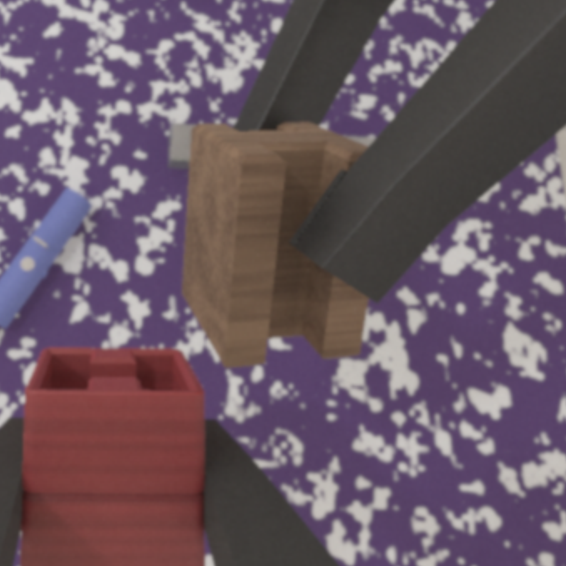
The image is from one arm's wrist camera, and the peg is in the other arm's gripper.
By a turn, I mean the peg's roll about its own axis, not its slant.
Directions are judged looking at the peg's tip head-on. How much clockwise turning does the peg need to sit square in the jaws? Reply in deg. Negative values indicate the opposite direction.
5
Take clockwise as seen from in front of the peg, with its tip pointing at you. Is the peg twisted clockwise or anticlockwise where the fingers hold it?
anticlockwise
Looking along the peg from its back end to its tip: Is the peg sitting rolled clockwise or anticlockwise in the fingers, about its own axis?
clockwise
